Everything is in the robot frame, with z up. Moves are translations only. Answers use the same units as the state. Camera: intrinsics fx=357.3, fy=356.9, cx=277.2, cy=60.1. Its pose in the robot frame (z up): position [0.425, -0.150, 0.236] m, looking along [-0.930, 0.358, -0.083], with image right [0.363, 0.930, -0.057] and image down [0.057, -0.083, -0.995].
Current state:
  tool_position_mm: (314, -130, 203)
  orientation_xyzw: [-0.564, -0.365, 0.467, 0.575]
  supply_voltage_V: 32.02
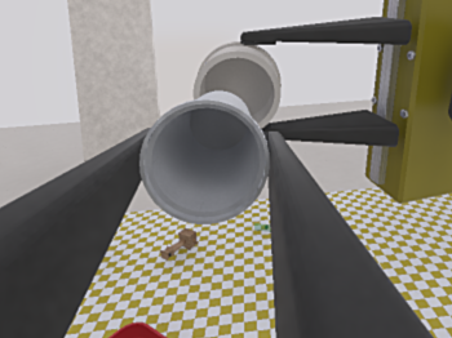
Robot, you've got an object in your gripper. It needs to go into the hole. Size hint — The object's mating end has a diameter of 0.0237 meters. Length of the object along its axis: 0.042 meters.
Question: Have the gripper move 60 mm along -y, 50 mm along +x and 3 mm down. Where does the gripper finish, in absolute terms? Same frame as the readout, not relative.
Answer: (364, -190, 200)
